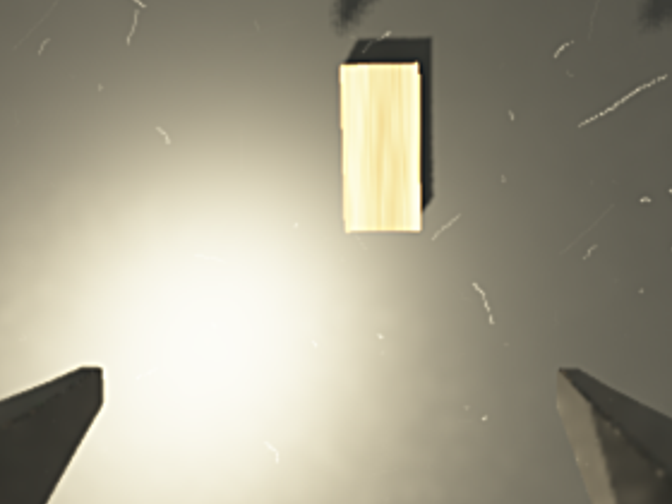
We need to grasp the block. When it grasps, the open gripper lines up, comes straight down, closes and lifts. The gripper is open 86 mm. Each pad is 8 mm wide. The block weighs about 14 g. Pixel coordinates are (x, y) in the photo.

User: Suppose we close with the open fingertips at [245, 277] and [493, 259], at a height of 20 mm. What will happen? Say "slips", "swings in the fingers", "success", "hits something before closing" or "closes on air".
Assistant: closes on air
